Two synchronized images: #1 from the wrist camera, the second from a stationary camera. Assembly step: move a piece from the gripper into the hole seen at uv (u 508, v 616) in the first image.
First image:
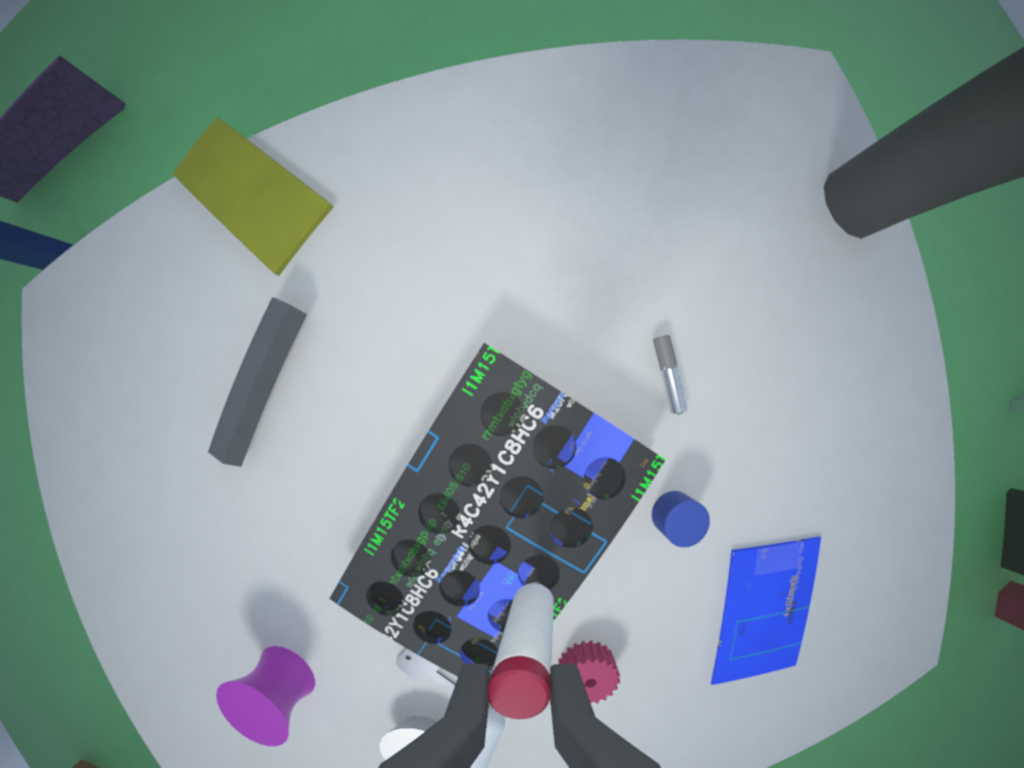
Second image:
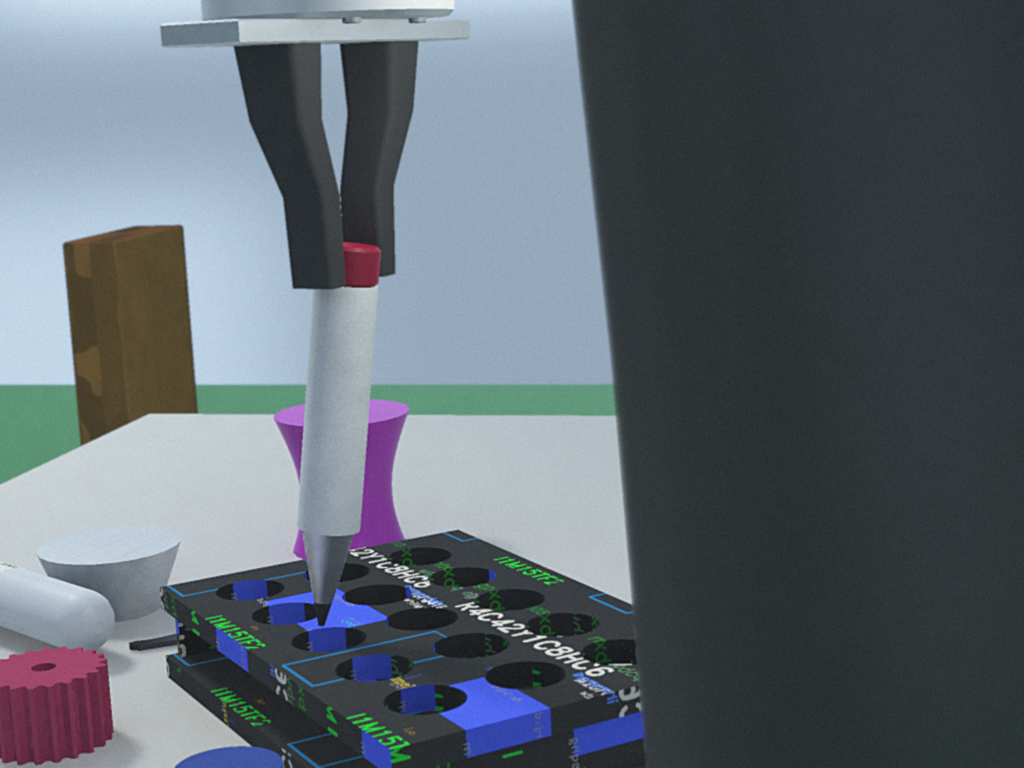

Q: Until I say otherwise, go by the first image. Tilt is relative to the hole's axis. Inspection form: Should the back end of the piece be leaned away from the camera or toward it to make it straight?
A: The back end should be leaned 6° away from the camera.
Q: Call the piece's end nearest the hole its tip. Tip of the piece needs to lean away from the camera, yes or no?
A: No
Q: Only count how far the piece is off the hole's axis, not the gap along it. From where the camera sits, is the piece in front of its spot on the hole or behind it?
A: in front
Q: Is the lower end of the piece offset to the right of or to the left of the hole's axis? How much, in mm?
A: right, 15 mm
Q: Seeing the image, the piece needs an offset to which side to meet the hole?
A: The left
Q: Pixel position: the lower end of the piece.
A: (536, 582)
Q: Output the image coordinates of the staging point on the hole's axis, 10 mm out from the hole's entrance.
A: (507, 625)
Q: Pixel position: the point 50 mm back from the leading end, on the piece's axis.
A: (530, 619)
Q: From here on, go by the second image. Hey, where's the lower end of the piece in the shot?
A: (321, 625)
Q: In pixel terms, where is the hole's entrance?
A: (287, 613)
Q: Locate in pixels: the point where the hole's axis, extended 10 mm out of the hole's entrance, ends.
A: (285, 581)
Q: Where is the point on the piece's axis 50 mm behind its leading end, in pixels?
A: (333, 457)
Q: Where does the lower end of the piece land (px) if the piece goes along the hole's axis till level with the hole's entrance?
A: (322, 636)
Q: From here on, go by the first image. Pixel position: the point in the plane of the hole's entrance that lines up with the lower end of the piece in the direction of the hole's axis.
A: (536, 579)
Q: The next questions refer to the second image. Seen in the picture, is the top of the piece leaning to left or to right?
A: right
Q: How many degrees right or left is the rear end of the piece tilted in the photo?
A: 8° right.
